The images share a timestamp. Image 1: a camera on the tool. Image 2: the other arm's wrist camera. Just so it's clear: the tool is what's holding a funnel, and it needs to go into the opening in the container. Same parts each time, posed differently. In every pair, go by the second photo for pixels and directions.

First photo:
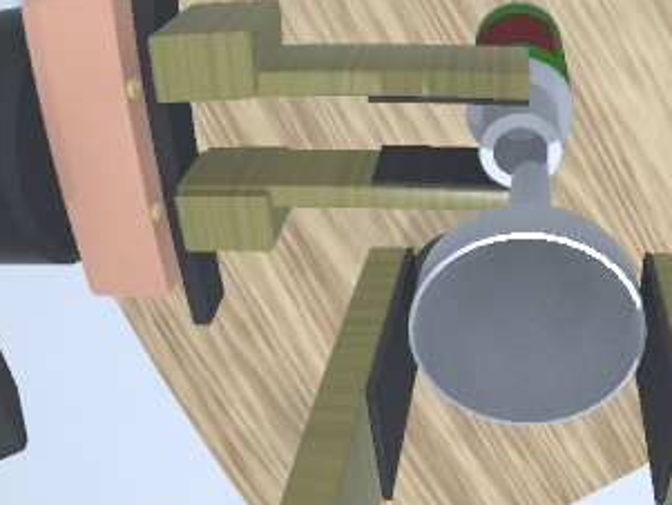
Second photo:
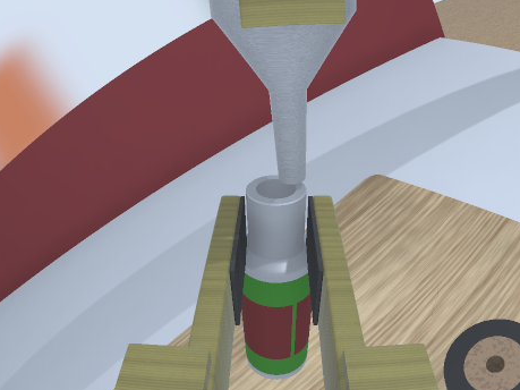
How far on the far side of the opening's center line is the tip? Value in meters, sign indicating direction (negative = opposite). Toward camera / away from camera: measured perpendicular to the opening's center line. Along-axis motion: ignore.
0.003

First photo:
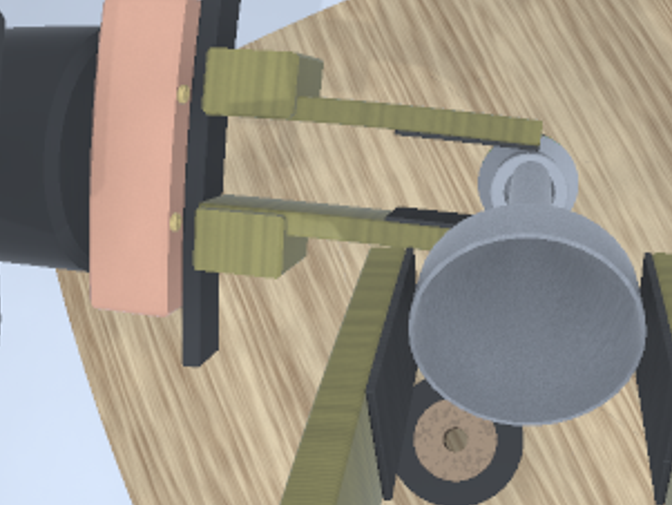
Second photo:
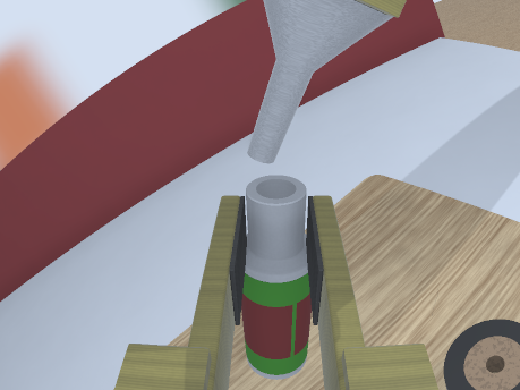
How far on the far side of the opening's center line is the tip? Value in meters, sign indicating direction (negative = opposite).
0.000
